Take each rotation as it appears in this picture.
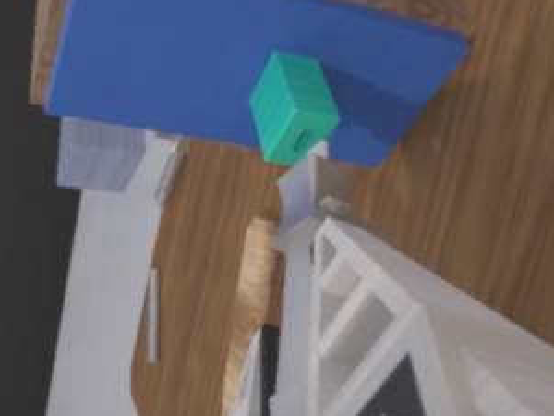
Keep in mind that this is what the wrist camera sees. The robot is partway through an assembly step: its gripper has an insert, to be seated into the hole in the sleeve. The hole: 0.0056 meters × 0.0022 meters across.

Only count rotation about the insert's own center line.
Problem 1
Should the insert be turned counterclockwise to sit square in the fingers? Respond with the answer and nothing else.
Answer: yes
